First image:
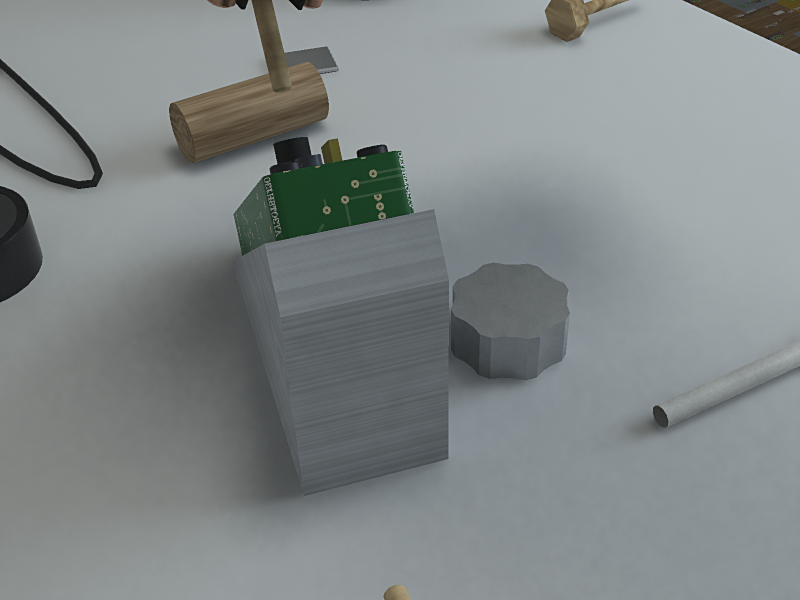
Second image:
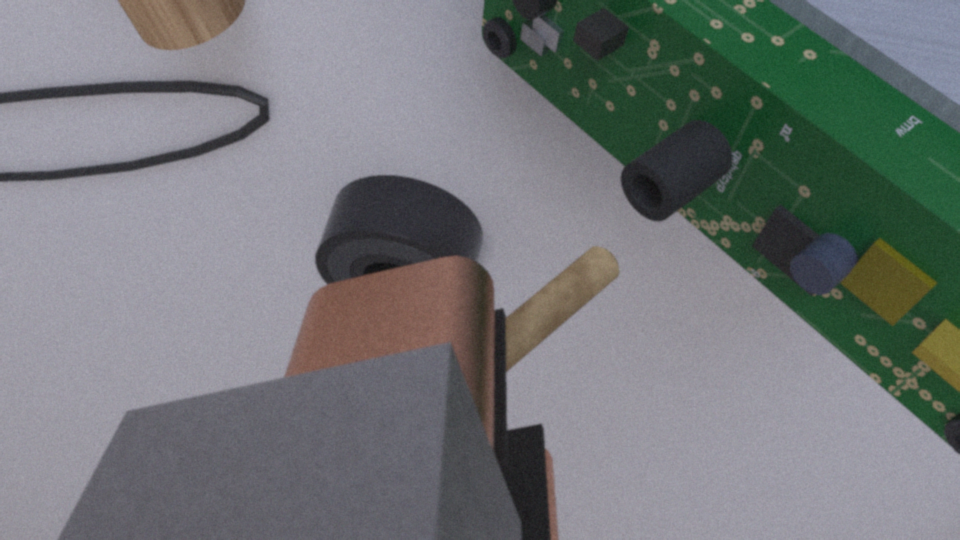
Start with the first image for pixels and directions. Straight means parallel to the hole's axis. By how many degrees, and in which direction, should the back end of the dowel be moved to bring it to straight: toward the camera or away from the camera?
3°, away from the camera
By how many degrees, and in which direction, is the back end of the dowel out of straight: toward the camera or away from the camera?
3°, toward the camera
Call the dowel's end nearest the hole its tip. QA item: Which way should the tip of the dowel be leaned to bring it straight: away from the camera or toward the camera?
The tip should be leaned 3° toward the camera.
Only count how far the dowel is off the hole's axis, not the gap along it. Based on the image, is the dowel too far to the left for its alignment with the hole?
No
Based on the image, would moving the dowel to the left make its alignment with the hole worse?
No
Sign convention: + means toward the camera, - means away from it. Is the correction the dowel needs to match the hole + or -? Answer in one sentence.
The correction is -.
